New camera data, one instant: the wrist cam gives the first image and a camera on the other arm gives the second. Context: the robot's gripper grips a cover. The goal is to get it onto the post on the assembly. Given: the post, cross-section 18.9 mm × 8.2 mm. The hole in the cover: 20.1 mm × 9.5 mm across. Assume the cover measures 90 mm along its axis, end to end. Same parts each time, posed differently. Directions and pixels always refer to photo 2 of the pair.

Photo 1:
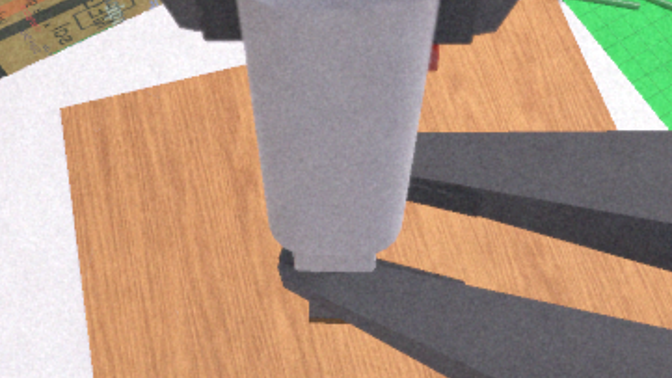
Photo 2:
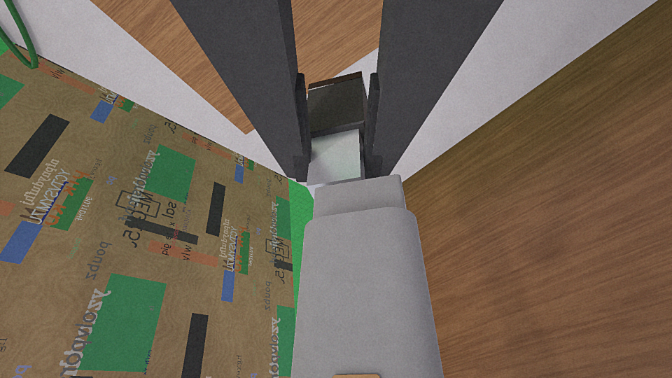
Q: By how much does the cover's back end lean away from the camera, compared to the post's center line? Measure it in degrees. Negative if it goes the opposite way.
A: 1

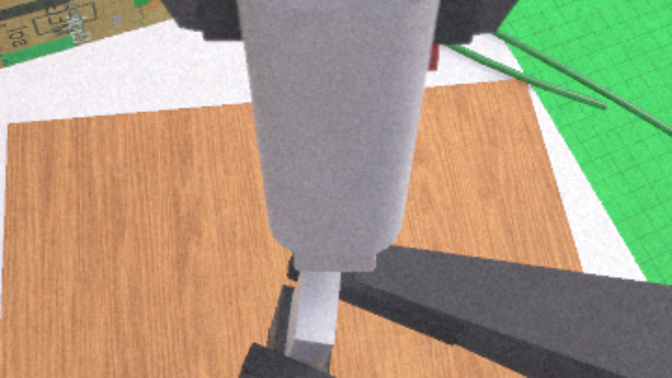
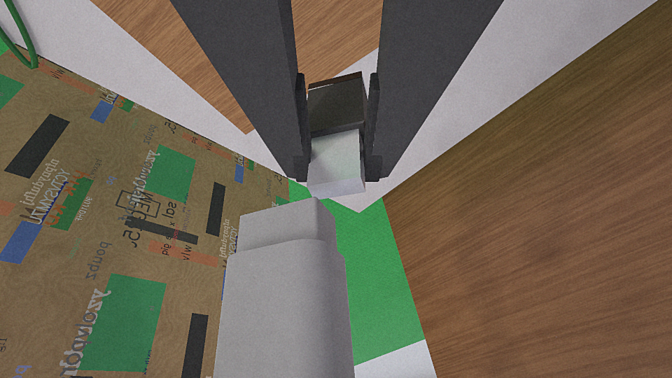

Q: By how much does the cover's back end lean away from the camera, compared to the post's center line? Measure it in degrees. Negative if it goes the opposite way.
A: 7

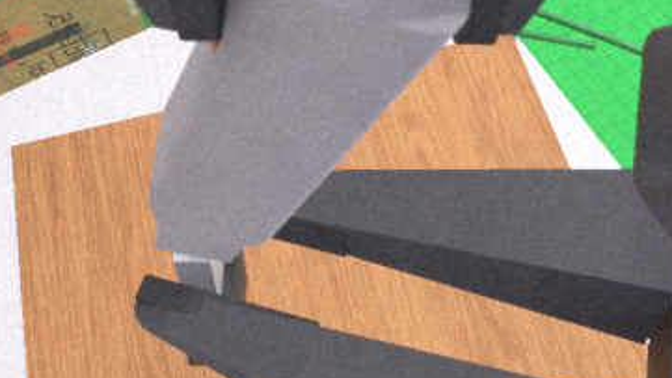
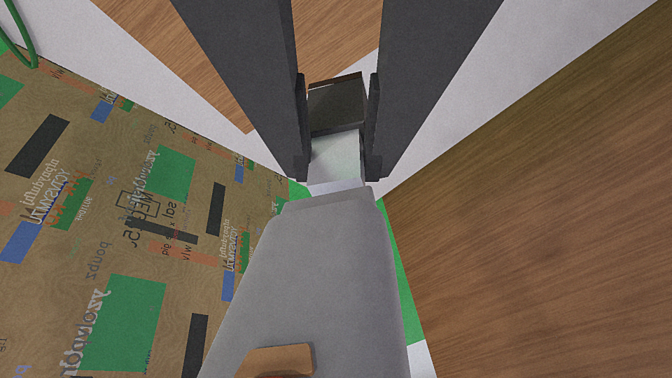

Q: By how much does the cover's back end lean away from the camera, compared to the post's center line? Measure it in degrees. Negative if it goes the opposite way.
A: -21

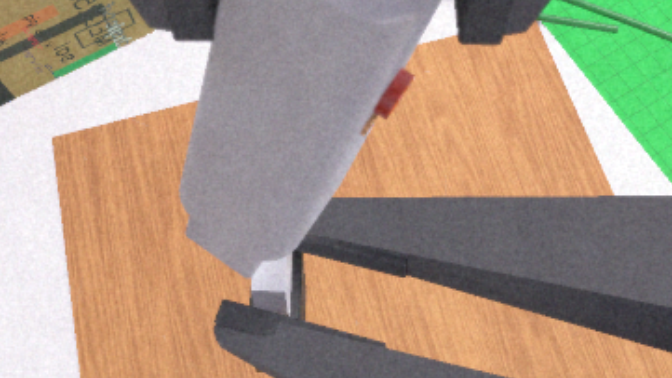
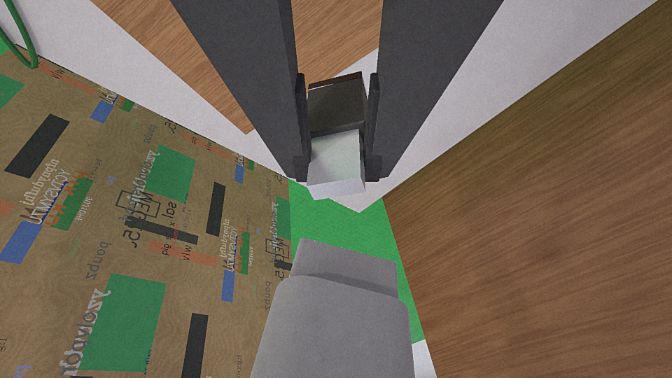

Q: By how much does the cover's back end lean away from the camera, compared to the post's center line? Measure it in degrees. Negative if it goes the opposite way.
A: -13

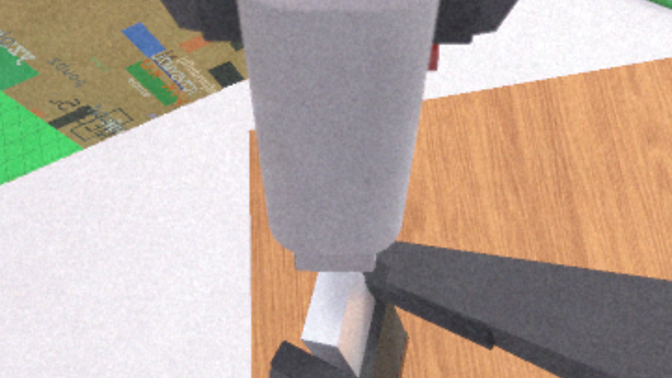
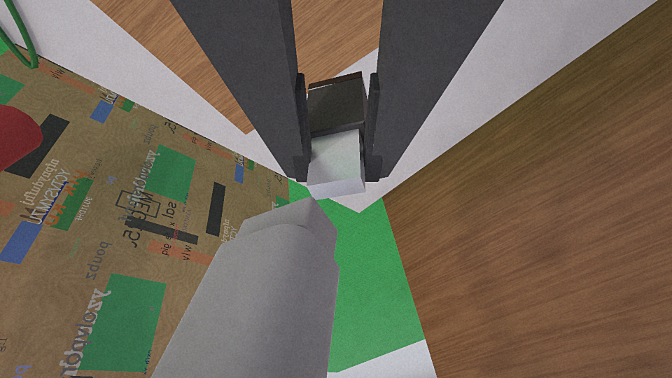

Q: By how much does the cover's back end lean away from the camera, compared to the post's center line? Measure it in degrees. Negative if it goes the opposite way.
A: -11
